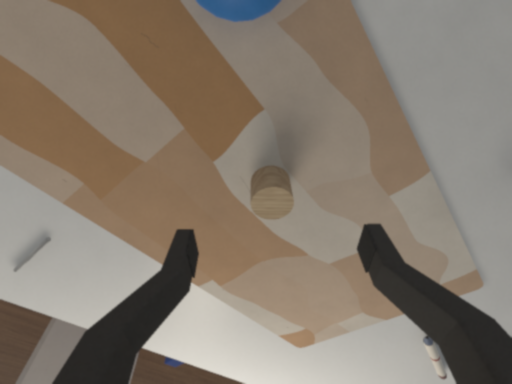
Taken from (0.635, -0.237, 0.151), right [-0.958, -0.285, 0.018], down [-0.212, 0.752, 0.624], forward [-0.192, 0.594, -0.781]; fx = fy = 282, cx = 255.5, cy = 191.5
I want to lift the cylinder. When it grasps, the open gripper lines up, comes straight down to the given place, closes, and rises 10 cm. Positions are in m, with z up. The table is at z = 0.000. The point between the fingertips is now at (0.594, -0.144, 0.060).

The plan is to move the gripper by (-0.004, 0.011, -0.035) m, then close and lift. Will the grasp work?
No.

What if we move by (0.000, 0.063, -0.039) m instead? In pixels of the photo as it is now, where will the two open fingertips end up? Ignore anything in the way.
(190, 257) and (298, 253)

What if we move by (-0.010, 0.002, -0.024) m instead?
(219, 213) and (360, 209)
